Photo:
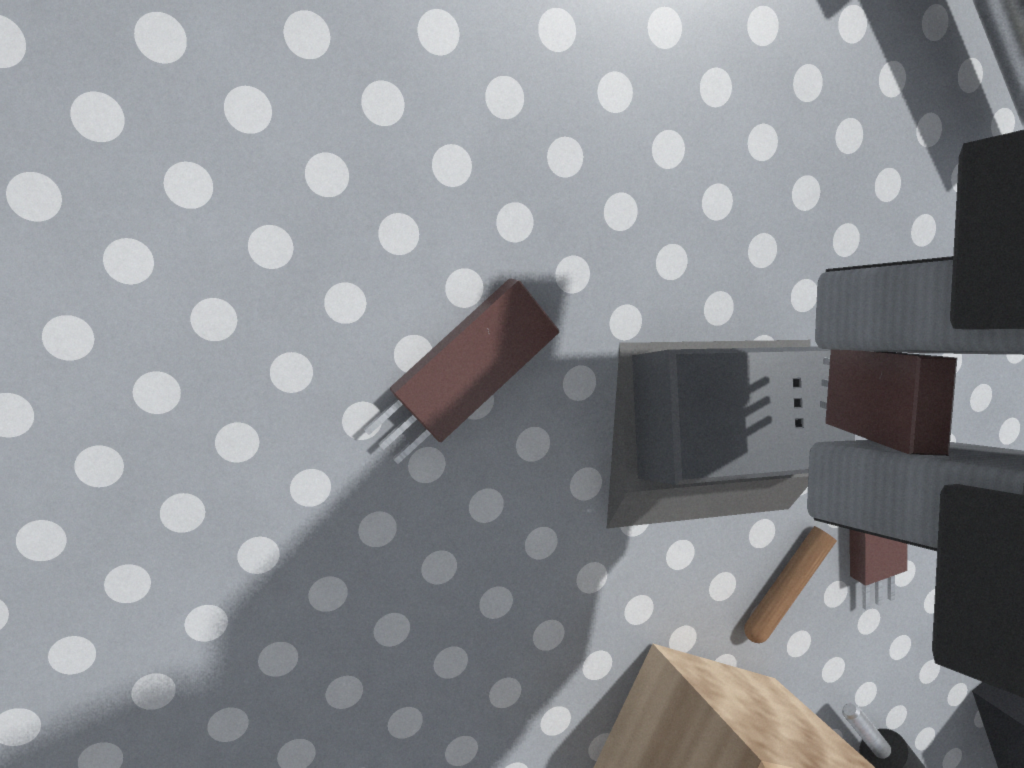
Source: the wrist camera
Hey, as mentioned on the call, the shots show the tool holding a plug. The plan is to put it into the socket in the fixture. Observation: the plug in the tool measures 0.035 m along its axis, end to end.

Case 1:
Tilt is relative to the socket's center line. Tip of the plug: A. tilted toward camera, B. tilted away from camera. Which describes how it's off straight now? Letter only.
B
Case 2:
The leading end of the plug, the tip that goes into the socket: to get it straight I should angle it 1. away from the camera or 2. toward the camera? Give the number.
2
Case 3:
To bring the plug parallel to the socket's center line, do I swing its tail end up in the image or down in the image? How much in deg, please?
Up, 6.2 degrees
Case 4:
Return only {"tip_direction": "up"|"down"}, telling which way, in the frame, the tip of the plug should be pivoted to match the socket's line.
{"tip_direction": "down"}
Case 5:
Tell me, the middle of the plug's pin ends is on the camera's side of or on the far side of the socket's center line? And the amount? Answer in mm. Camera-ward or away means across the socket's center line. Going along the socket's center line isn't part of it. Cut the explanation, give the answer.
Camera's side, 1.7 mm
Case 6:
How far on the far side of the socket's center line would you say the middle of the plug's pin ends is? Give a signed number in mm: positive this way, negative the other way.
-1.7
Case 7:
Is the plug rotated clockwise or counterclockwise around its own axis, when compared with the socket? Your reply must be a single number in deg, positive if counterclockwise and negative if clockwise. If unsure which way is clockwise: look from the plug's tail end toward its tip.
-3.7
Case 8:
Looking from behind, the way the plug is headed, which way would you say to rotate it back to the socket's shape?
Counterclockwise.
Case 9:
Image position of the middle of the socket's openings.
[798, 403]
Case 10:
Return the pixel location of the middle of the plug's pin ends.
[824, 382]
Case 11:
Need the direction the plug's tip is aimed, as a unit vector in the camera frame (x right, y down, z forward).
[0.06, -0.08, 0.99]
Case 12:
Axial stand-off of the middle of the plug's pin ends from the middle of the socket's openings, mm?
8.5 mm
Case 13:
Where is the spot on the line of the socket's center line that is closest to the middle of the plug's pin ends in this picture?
[834, 402]
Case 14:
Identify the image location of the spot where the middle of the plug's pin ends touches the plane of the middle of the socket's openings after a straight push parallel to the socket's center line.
[789, 384]
